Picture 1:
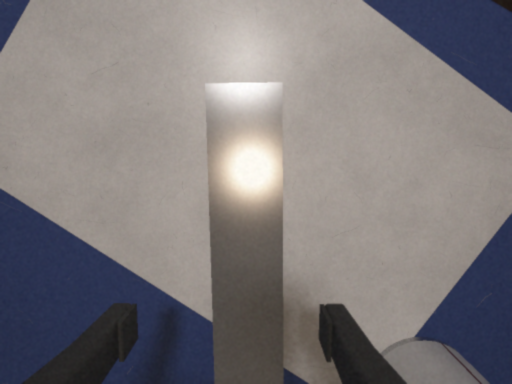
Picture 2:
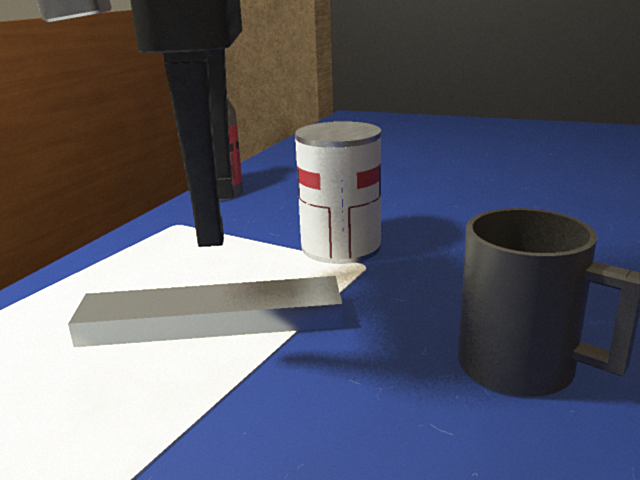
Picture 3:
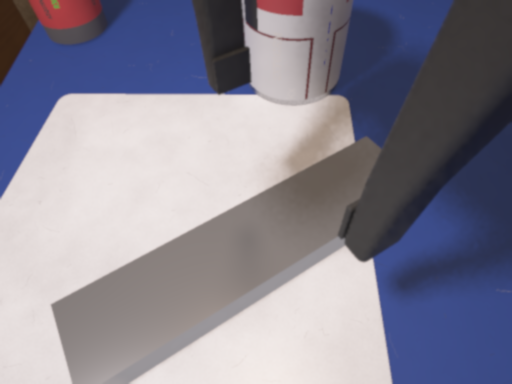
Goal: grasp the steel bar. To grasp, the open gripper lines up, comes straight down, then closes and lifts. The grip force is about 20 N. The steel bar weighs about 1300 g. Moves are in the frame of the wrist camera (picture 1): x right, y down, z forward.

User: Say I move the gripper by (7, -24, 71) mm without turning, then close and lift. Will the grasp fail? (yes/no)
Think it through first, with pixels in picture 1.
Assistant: Open fingertips: (190, 238) and (308, 239)
Their height above the table: 11 mm
Way in: clear.
The fingers overlap it by 9 mm from their tips.
Width at the pads: 44 mm
Once gripped, the pads press on it head-on.
Weight: about 1300 g
Center of mass: (246, 240), 2 mm horizontally from the middle of where it's gripped
The pads can hold that.
Answer: no
